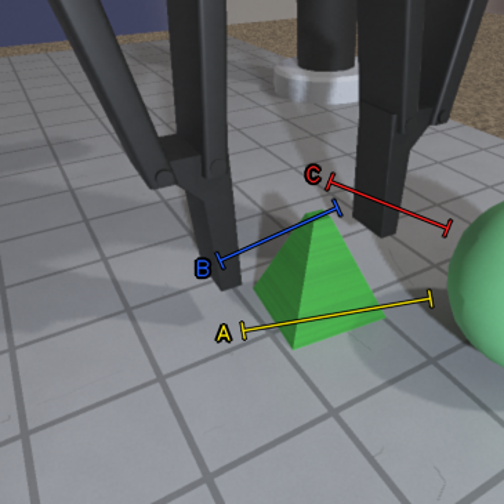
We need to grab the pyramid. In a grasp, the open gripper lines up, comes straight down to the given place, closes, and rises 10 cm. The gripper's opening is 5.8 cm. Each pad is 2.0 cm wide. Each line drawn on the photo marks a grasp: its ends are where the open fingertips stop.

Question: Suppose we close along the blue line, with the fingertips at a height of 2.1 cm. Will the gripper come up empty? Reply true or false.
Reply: true
